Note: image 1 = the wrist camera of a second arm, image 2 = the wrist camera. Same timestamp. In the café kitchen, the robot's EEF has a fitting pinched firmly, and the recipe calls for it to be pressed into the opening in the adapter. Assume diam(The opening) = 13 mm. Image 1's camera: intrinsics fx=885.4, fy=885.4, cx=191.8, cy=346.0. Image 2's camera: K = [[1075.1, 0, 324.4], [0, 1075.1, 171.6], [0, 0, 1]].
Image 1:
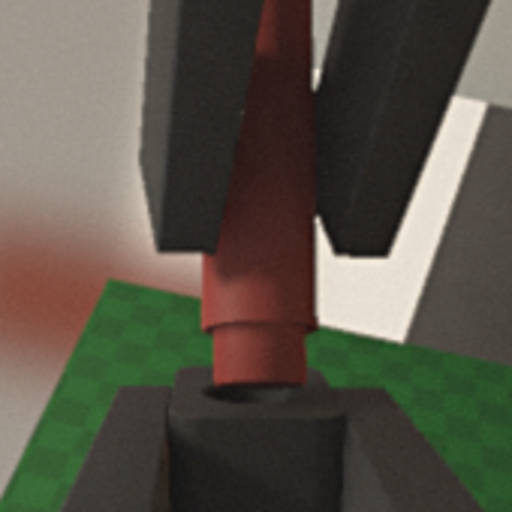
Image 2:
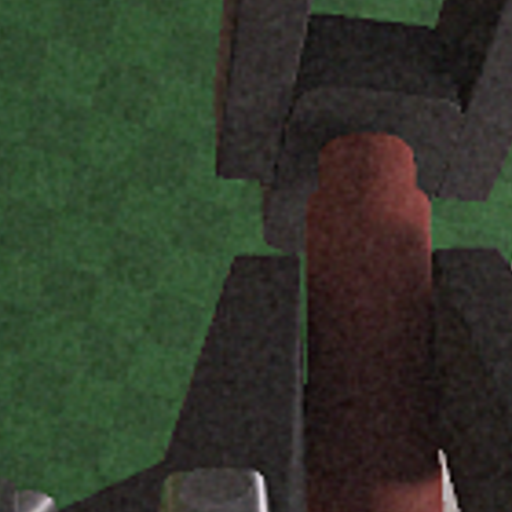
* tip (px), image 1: [260, 385]
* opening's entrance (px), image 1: [250, 391]
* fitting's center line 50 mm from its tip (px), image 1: [258, 45]
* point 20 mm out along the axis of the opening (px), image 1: [252, 252]
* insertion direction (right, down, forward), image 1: [0.00, 0.98, 0.18]
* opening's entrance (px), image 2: [364, 170]
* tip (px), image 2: [366, 153]
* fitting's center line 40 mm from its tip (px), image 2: [372, 454]
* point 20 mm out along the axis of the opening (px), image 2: [379, 281]
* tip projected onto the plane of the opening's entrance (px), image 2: [364, 143]
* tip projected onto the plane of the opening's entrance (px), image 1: [260, 400]

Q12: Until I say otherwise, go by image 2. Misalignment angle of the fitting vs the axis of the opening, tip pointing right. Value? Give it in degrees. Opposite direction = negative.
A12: 6.0

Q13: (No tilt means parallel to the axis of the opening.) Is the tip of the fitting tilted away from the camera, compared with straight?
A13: No

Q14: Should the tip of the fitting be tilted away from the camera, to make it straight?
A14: Yes

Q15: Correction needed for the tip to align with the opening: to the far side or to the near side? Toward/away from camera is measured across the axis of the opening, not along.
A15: far side

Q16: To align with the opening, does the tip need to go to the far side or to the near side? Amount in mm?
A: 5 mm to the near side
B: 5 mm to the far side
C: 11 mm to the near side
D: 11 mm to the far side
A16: B

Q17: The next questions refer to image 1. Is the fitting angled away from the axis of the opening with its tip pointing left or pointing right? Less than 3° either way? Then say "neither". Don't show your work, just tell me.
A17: neither
